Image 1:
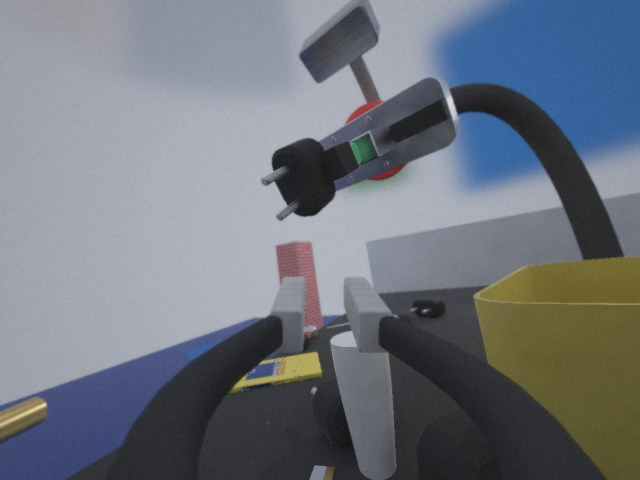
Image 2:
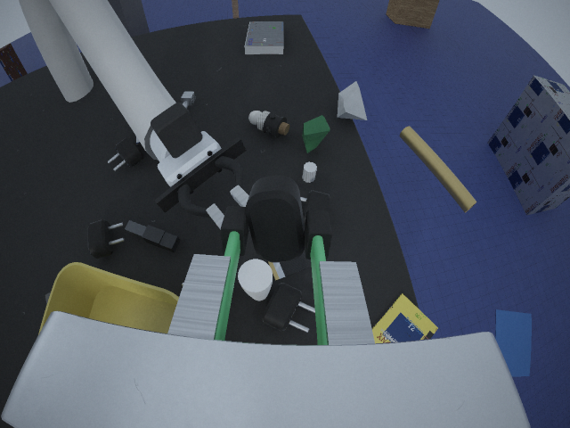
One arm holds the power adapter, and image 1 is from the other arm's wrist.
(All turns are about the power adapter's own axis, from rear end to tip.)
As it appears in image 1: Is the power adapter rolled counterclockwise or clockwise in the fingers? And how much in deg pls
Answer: clockwise, 11.9°

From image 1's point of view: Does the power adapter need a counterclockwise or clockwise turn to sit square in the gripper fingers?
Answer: counterclockwise
